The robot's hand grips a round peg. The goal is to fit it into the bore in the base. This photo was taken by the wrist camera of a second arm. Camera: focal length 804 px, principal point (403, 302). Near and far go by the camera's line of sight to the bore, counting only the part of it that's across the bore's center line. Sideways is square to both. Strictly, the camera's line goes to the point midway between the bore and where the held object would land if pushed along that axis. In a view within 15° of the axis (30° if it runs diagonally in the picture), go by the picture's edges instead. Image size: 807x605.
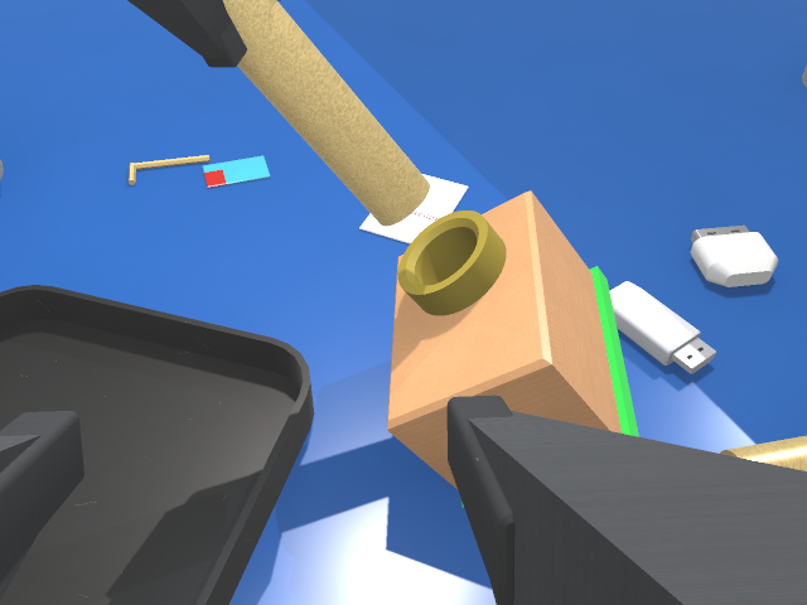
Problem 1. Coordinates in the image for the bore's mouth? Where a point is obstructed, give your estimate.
(441, 251)

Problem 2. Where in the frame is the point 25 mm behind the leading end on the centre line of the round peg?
(350, 140)

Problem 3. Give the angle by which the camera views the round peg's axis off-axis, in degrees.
67

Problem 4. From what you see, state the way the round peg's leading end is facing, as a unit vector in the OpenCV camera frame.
[0.61, 0.64, 0.47]

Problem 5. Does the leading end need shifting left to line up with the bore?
Yes

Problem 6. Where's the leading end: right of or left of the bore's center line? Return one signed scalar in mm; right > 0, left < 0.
1.3

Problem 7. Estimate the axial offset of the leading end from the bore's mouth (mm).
20.5

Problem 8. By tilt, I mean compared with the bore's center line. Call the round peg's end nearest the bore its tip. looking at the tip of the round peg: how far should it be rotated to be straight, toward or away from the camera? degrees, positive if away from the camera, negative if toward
+6°

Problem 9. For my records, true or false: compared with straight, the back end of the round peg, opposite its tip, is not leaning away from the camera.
False

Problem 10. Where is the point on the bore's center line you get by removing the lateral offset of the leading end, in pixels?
(402, 208)

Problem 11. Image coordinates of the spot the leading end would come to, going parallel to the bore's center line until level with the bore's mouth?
(442, 246)

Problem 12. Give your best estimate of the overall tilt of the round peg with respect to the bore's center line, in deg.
7
